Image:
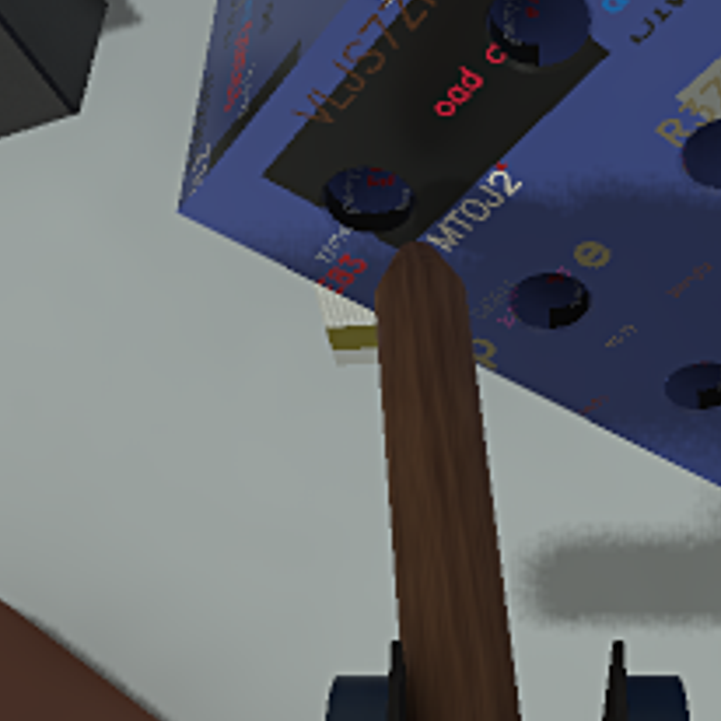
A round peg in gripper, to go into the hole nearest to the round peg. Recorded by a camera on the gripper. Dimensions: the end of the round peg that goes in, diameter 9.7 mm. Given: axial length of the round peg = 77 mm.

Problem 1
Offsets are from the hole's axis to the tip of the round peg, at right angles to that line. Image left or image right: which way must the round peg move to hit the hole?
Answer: Image left
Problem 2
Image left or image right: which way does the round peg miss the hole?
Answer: Image right
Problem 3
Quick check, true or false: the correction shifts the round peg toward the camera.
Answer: False
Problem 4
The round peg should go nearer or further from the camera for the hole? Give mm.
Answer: Further, 1.6 mm.
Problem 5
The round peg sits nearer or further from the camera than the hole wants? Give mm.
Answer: Nearer, 1.6 mm.
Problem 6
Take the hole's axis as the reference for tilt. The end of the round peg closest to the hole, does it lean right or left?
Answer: It leans left.
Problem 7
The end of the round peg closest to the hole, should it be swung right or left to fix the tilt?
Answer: It should be swung right.
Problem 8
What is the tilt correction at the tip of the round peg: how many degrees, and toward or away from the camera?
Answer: 2° toward the camera
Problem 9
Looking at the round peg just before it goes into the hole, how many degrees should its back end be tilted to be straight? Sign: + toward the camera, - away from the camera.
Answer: -2°
